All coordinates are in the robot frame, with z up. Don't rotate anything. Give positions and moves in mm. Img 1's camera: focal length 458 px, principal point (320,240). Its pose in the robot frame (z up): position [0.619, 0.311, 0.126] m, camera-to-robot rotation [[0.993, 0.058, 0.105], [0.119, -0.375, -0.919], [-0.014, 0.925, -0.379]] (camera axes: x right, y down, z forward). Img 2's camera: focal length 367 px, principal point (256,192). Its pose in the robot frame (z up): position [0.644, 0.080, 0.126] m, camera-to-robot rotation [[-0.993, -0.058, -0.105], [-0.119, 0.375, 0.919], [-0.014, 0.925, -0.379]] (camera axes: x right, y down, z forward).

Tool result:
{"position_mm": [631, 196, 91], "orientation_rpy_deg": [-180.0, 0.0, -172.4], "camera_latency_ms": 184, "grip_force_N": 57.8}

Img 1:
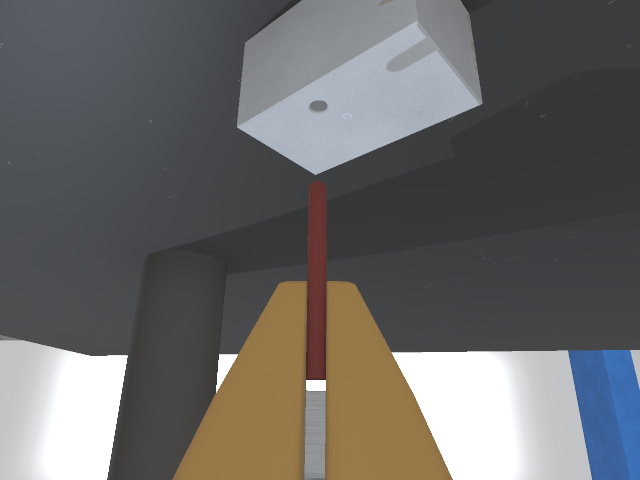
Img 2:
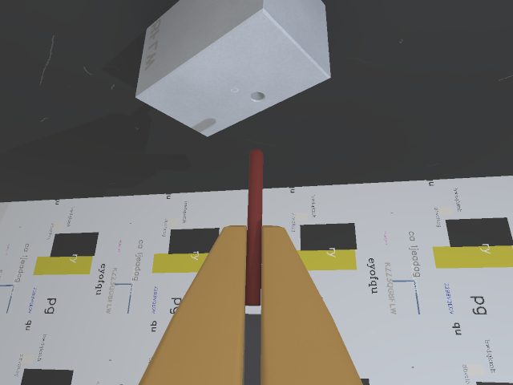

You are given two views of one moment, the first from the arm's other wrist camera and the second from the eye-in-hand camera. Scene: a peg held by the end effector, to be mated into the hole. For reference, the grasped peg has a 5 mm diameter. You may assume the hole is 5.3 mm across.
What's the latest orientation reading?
[-180.0, 0.0, -172.4]
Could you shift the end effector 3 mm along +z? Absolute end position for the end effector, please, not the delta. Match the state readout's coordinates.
[631, 196, 94]
